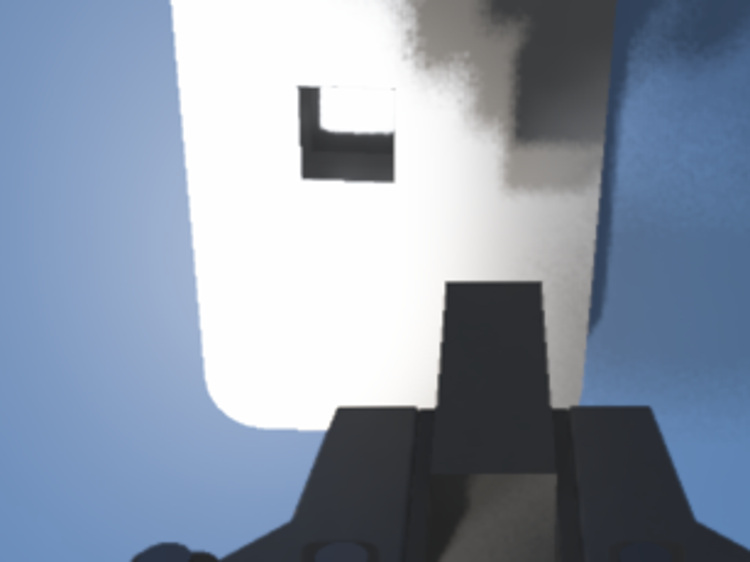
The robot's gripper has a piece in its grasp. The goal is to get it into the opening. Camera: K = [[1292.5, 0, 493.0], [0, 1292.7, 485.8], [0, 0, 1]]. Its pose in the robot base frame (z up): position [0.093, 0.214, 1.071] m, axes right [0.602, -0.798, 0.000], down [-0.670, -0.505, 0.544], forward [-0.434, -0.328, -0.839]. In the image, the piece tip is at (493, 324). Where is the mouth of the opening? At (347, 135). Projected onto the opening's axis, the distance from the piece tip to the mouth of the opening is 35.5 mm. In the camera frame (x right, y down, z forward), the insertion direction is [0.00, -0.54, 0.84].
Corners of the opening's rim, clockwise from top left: (298, 86), (393, 90), (393, 182), (302, 179)
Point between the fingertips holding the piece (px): (493, 446)
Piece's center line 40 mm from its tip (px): (493, 497)
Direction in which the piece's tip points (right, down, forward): [0.00, -0.54, 0.84]
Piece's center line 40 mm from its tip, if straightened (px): (493, 497)
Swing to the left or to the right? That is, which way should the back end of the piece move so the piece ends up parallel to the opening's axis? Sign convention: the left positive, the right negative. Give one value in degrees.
0
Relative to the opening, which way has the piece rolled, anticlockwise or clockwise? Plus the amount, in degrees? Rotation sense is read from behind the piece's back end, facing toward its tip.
Anticlockwise, 2°
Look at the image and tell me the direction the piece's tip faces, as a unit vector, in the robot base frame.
[0.00, 0.00, -1.00]
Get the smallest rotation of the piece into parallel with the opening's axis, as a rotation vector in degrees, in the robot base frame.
[0, 0, 0]
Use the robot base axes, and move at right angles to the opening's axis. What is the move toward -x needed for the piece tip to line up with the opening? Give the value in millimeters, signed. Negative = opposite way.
2.3
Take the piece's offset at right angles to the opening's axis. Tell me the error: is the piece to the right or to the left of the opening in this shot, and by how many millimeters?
To the right, 23.1 millimeters
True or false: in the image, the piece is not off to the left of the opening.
True
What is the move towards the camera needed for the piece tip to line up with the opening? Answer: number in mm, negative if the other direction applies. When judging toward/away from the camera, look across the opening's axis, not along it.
9.6
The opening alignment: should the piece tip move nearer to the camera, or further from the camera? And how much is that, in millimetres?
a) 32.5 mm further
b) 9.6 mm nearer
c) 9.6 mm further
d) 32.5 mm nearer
b
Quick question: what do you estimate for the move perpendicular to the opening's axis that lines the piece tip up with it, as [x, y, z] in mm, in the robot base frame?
[-2.3, 24.9, 0.0]
